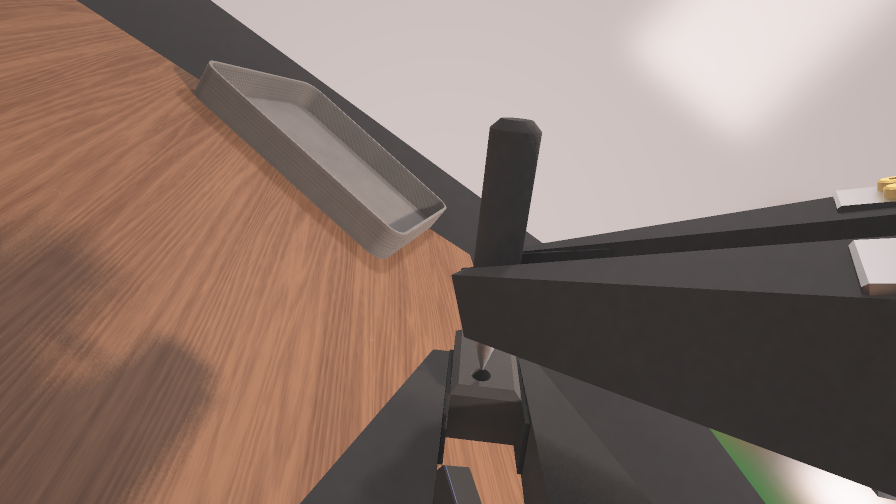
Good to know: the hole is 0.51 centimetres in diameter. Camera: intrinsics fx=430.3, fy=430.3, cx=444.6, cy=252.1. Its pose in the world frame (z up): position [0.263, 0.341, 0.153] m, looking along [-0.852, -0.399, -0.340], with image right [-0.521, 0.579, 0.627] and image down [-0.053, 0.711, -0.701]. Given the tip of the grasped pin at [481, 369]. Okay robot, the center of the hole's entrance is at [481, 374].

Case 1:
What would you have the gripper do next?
It's lined up and straight, so push it straight in.
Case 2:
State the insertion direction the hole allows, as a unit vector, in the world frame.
[-0.34, 0.45, -0.83]
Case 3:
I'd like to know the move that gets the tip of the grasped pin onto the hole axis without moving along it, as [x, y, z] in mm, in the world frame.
[-0.1, -0.1, 0.0]
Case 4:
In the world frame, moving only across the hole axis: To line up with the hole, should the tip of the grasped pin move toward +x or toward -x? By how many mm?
0.1 mm -x
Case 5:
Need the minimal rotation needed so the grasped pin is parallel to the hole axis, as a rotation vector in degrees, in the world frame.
[0, 0, 0]
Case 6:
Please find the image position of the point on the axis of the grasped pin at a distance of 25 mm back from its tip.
[494, 281]
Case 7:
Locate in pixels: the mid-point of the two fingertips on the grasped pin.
[482, 290]
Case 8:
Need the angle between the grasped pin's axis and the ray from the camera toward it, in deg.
53
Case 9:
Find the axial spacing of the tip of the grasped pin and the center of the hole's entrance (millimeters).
1.9
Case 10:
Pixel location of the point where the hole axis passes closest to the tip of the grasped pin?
[481, 368]
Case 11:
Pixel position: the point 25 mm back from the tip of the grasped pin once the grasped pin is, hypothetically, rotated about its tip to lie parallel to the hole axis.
[493, 281]
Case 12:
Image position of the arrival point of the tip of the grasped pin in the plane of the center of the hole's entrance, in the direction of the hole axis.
[481, 375]
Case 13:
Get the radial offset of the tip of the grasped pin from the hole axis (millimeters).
0.2
